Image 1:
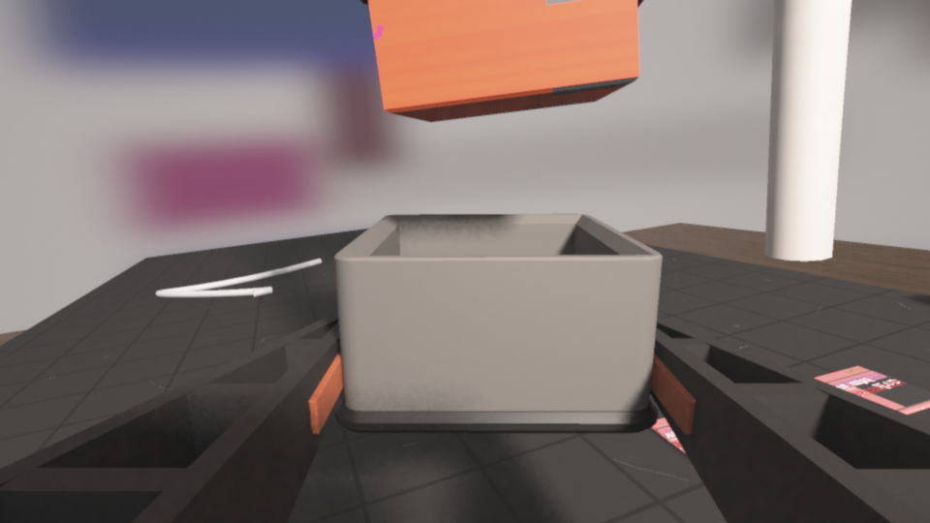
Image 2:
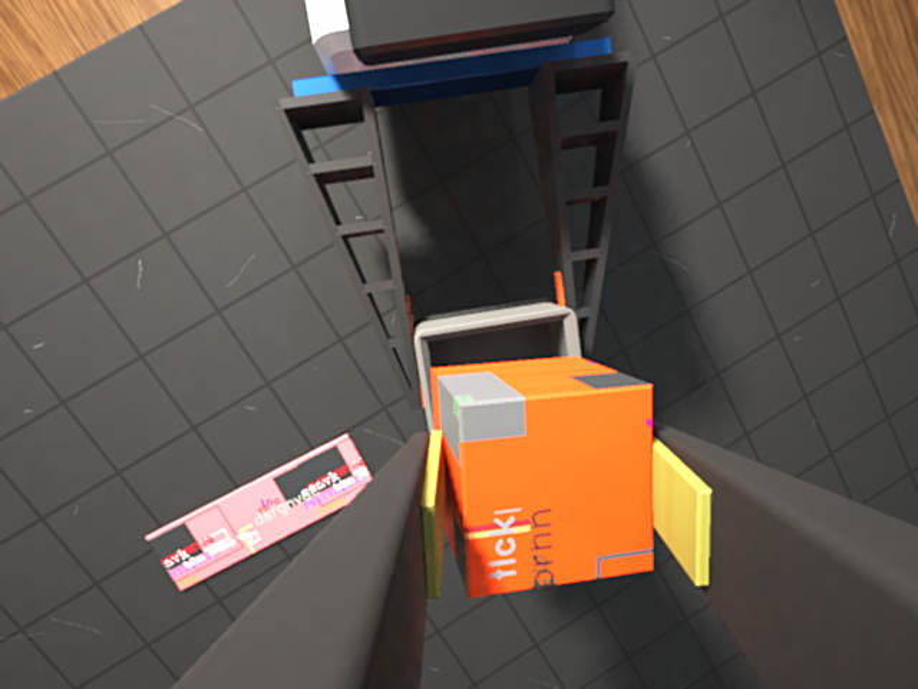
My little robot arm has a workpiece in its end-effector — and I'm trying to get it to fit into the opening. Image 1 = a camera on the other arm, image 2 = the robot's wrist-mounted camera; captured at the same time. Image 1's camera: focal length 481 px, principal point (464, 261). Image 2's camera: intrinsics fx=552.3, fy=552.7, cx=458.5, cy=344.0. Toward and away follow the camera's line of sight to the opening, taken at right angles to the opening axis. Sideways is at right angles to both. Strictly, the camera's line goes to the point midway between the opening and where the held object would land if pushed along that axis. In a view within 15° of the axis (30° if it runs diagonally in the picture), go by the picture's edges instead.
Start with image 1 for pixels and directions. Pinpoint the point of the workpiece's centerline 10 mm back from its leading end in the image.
(505, 50)

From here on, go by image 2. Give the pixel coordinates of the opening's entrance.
(506, 399)

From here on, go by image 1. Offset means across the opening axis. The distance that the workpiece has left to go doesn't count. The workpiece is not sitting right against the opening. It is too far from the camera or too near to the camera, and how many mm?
Too far from the camera, by 3.5 mm.

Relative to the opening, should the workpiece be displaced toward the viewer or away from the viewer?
Toward the viewer

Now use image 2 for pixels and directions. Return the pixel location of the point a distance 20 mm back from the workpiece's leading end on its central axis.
(530, 458)

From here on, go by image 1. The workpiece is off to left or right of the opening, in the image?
Right

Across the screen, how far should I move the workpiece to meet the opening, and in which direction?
3.4 mm to the left

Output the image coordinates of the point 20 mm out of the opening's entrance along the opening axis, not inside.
(492, 124)

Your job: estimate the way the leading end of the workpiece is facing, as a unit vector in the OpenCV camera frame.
[0.11, 0.97, 0.23]

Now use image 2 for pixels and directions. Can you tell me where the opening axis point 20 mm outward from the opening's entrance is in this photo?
(517, 416)

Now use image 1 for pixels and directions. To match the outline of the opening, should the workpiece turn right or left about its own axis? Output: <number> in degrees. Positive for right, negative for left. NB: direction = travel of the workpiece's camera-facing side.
5.7

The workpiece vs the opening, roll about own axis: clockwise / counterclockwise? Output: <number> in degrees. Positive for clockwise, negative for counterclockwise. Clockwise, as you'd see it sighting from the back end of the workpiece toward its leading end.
5.7

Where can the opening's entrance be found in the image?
(491, 230)

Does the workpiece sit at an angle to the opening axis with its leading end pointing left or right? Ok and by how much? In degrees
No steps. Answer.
right, 6.2°

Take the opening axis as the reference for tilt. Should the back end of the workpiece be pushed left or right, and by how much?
Right, 6.2°

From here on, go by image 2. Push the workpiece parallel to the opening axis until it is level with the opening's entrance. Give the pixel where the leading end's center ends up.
(496, 411)

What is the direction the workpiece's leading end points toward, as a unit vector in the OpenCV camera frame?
[-0.17, -0.12, 0.98]

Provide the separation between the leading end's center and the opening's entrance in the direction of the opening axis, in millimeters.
23.4 mm

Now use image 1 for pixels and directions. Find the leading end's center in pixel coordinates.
(510, 106)

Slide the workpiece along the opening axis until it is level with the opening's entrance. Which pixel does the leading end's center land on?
(508, 227)

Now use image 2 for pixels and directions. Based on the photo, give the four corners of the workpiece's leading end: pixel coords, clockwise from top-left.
(433, 370), (573, 358), (576, 493), (441, 510)

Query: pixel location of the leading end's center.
(507, 434)
